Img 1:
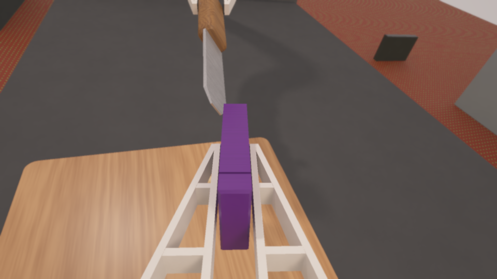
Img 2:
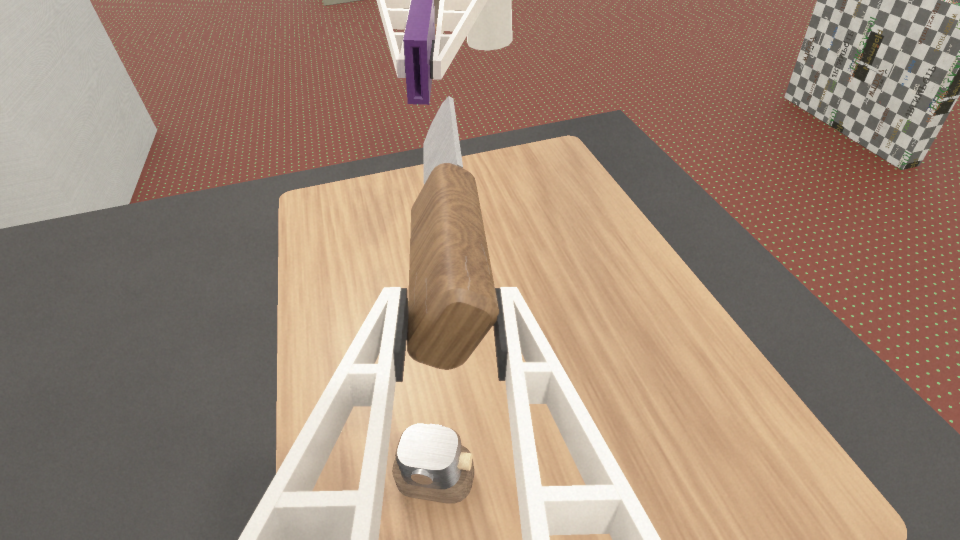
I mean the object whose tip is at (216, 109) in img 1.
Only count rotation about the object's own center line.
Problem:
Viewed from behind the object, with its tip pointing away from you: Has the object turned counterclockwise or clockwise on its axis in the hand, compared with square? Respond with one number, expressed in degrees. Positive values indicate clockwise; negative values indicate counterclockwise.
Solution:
+28
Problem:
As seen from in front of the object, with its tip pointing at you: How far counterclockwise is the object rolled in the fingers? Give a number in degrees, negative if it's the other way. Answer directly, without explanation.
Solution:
+28
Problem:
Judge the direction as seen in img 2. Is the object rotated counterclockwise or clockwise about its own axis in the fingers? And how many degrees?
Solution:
Clockwise, 28°
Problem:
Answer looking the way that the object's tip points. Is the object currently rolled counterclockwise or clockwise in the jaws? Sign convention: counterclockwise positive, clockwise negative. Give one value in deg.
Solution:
-28
